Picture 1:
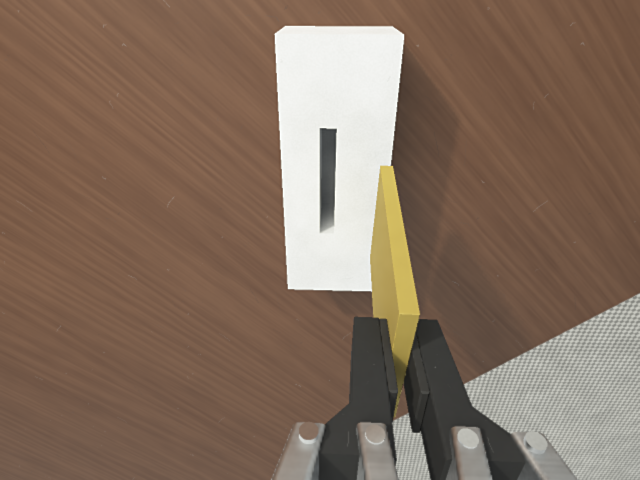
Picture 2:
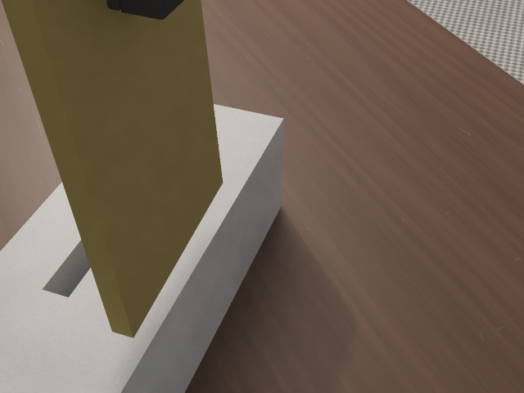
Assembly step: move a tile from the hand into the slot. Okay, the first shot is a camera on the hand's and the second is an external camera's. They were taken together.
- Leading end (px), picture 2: (172, 251)
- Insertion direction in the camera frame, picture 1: [0.04, -0.54, 0.84]

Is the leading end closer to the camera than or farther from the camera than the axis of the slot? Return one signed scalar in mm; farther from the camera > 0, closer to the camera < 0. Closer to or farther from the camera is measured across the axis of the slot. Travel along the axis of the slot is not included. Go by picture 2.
-23.4
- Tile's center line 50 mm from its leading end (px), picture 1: (388, 289)
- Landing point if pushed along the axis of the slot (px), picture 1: (378, 207)

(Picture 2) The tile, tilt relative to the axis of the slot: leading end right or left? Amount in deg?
Right, 4°
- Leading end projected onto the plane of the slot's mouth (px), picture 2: (175, 275)
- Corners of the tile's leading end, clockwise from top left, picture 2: (204, 179), (223, 183), (133, 338), (112, 332)
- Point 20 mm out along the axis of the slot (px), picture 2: (98, 166)
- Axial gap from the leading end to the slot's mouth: 8.7 mm
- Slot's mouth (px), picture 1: (327, 184)

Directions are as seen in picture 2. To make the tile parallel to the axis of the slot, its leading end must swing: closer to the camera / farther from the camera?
Closer
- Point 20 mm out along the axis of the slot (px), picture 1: (326, 204)
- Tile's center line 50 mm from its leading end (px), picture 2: (139, 89)
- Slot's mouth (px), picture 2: (108, 223)

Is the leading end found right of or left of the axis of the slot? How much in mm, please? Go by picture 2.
Right, 15.3 mm

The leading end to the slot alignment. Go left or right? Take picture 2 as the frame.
Left
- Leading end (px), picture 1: (380, 215)
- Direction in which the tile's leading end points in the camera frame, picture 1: [0.06, -0.61, 0.79]
